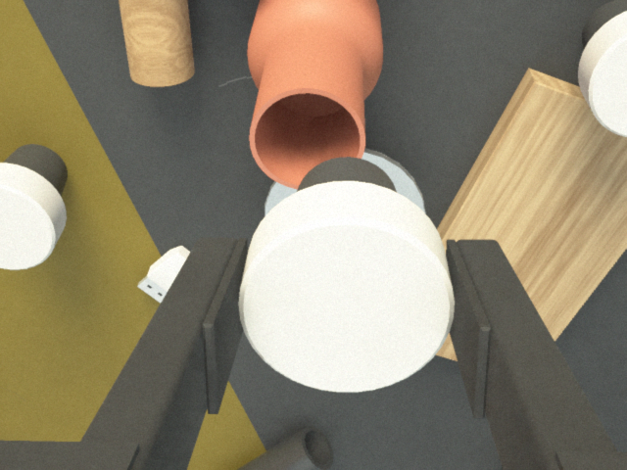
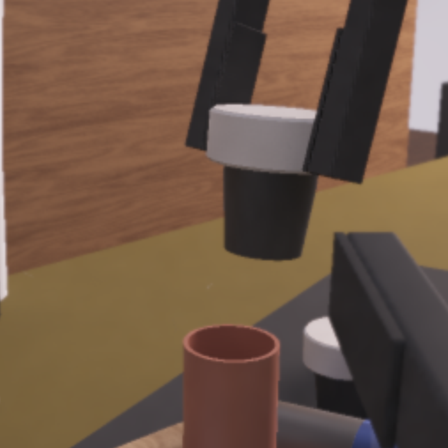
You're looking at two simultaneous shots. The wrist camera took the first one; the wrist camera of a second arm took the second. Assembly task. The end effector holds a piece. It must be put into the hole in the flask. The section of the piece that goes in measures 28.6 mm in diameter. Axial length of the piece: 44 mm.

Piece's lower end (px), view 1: (346, 203)
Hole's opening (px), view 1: (307, 141)
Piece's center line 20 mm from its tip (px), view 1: (346, 247)
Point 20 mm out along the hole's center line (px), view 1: (303, 180)
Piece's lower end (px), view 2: (262, 250)
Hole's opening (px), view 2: (231, 342)
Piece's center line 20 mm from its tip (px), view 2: (269, 188)
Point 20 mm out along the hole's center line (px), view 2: (232, 285)
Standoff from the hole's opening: 34 mm
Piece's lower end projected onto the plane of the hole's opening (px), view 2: (259, 350)
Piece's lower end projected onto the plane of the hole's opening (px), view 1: (347, 134)

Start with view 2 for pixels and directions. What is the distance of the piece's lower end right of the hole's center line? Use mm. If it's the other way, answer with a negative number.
+9

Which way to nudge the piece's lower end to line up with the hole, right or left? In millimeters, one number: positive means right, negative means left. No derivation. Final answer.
-9

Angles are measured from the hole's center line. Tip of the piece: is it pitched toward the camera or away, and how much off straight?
Toward, 4°

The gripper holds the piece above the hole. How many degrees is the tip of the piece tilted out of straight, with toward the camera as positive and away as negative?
+4°

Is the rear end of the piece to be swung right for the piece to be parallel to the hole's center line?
No

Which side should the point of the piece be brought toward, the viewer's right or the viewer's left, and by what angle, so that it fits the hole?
The viewer's right, 4°

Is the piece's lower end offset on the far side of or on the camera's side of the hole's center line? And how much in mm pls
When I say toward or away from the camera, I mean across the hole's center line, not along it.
6 mm to the camera's side

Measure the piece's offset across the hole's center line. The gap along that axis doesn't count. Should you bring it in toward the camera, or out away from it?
Out away from it

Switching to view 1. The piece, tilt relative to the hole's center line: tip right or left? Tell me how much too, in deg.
0 degrees
